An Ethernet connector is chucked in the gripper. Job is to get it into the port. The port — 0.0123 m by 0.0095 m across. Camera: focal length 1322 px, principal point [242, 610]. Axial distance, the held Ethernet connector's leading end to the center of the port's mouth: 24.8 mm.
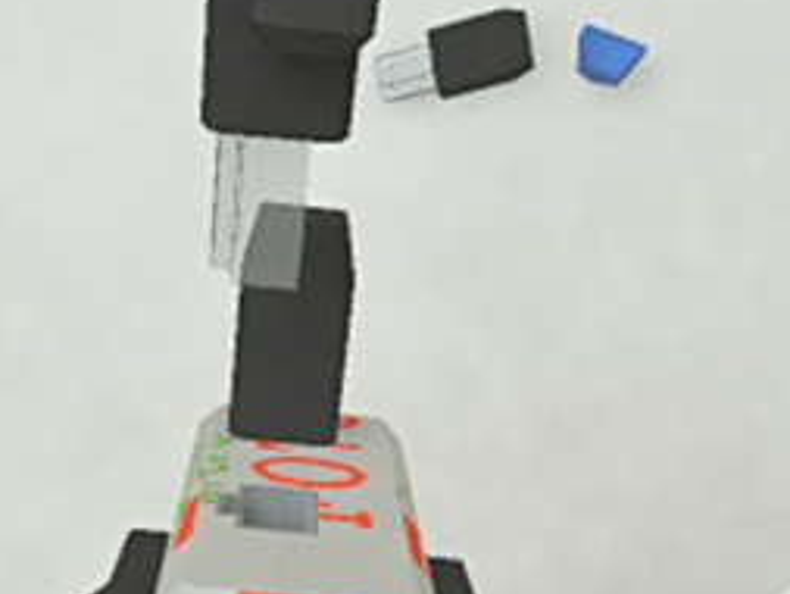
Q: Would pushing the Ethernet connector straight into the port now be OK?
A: Not yet. Tilt the Ethernet connector's rear end 12° further from the camera, pivoting on its leading end. Move the Ethernet connector 4 mm to the right and 3 mm nearer to the camera. Then guide it straight in.
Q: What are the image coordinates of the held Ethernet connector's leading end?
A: [265, 264]
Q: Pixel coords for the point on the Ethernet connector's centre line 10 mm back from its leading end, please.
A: [274, 165]
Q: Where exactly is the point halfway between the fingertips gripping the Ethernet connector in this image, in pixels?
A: [310, 42]
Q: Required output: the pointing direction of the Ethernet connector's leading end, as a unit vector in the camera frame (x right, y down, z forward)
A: [-0.07, 0.80, 0.60]
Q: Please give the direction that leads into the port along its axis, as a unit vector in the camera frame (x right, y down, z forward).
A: [-0.08, 0.90, 0.42]
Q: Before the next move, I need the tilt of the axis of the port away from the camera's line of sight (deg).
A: 70
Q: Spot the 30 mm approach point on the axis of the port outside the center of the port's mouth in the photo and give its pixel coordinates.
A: [307, 219]
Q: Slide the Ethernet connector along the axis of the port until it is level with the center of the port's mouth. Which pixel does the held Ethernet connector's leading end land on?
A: [245, 496]
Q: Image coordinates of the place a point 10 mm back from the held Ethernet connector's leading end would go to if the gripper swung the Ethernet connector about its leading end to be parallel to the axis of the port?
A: [275, 161]
